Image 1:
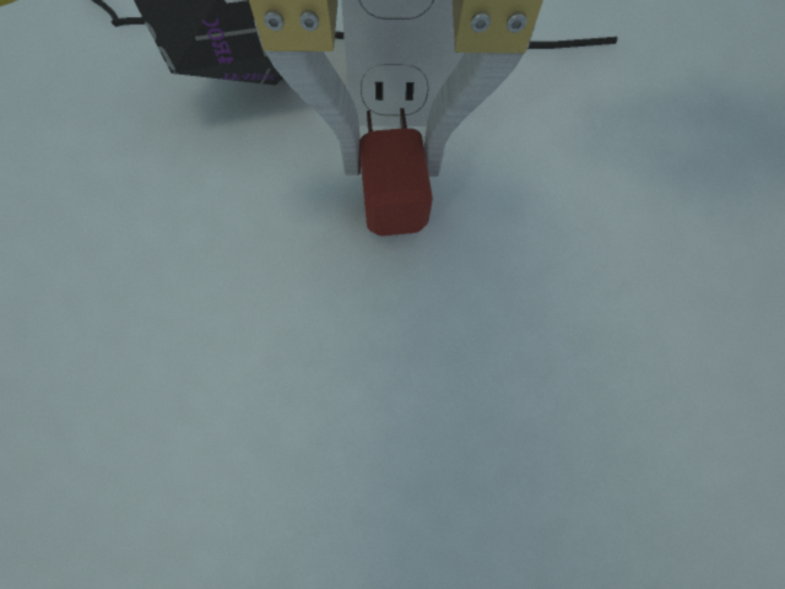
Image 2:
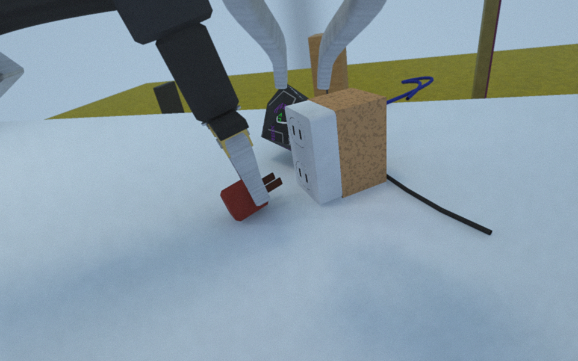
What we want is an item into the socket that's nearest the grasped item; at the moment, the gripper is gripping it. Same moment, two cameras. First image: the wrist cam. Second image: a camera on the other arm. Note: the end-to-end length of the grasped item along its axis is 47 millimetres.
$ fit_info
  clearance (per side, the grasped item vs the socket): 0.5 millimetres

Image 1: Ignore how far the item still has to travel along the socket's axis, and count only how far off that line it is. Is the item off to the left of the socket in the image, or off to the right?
It's off to the left.
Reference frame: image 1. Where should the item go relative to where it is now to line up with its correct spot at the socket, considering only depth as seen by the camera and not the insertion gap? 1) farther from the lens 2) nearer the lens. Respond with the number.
1
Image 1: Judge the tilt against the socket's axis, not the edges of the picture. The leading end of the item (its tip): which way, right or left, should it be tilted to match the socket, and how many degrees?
Right, 7°
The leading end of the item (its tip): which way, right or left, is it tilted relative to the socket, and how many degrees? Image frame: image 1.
Left, 7°
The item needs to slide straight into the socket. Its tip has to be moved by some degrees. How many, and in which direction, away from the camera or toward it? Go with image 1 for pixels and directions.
10 degrees, away from the camera.
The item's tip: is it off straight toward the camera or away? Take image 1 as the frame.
Toward, by 10°.
